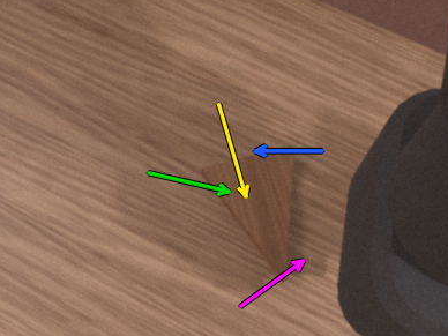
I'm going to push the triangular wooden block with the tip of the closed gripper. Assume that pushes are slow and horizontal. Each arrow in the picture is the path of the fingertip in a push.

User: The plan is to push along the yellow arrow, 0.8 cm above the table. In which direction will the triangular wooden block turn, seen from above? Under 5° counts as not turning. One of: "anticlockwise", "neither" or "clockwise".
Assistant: anticlockwise
